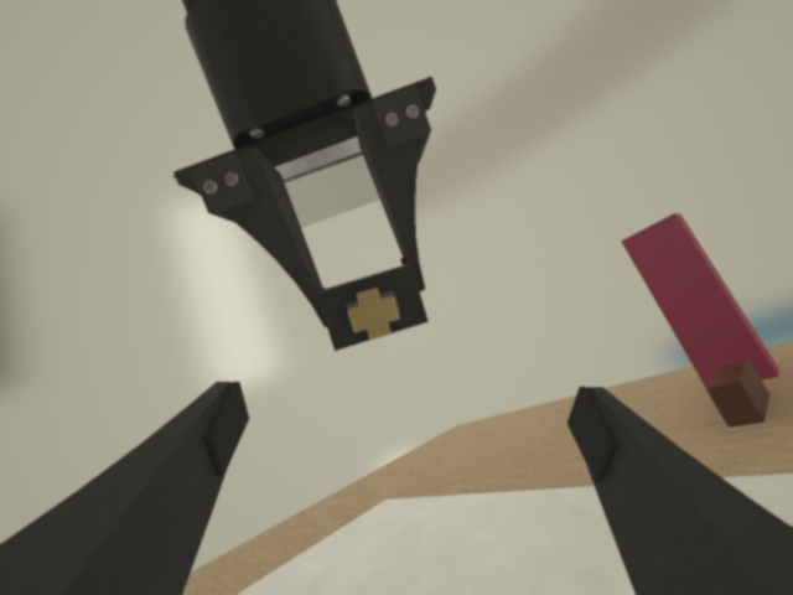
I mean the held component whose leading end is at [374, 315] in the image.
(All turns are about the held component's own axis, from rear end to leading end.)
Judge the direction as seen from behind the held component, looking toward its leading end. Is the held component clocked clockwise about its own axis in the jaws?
no

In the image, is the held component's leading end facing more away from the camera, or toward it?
toward

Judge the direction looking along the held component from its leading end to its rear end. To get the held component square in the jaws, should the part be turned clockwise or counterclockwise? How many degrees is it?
counterclockwise, 4°
